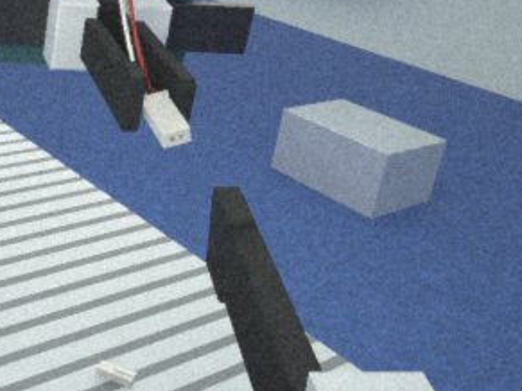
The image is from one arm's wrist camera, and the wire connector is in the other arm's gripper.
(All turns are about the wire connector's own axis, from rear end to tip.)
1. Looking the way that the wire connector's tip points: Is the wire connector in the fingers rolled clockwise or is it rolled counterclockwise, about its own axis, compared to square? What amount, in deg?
18.2° clockwise

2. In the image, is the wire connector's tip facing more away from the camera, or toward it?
Toward
